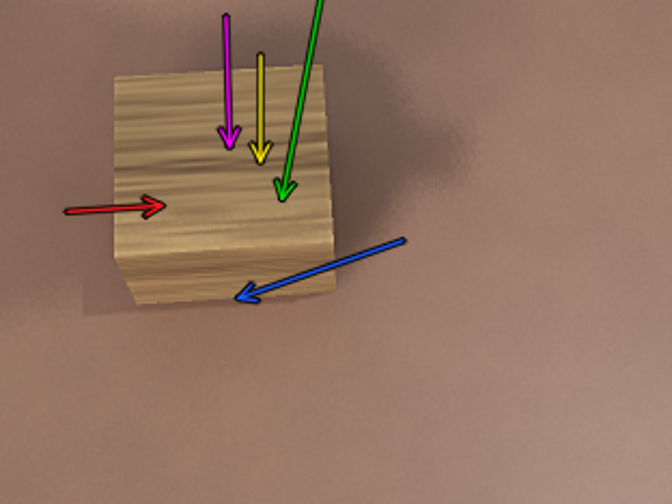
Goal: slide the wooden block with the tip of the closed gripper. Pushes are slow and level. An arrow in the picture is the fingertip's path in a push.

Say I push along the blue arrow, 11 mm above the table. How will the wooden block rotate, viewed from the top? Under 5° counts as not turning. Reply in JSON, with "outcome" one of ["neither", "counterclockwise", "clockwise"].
{"outcome": "clockwise"}

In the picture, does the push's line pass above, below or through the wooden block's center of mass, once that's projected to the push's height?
Below it

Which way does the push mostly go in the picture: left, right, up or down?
left

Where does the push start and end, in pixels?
From (403, 240) to (238, 298)
